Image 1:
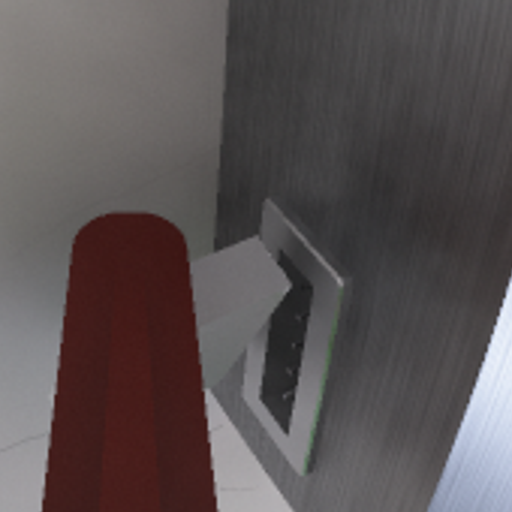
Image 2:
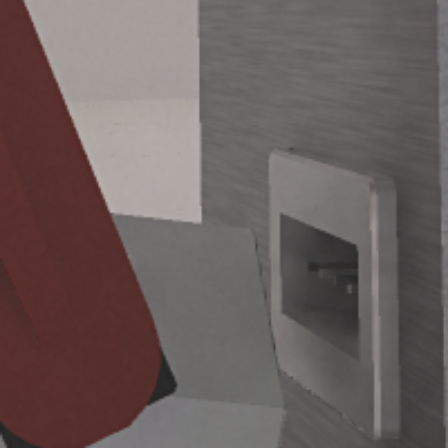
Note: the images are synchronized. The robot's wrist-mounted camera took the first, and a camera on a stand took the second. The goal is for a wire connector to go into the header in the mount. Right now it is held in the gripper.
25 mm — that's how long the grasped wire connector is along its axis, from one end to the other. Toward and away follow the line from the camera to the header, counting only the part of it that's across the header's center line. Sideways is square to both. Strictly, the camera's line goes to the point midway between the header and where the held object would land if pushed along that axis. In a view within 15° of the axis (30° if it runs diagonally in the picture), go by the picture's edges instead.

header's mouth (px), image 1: (284, 348)
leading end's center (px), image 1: (238, 315)
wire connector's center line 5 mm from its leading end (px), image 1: (209, 328)
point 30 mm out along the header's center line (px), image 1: (85, 416)
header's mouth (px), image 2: (316, 281)
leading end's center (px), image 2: (262, 358)
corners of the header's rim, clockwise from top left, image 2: (279, 212), (357, 245), (359, 362), (281, 312)
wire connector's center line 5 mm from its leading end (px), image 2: (203, 352)
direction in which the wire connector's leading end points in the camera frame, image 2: [0.98, 0.13, 0.12]
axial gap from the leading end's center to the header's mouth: 4.1 mm
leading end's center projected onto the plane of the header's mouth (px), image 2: (311, 357)
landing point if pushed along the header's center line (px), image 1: (263, 306)
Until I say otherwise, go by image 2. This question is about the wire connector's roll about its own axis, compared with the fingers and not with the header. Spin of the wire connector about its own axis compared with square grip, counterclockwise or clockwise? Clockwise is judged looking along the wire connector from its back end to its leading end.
clockwise
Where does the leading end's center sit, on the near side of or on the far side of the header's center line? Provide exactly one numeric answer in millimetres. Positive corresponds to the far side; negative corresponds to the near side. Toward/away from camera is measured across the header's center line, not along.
3.7
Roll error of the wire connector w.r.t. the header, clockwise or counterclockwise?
clockwise
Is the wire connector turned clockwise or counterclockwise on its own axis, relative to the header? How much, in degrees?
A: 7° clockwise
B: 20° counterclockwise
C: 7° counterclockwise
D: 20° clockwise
D
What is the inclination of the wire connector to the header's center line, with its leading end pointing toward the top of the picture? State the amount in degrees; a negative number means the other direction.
-8
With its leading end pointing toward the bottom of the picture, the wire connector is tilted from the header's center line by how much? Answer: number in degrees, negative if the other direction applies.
8
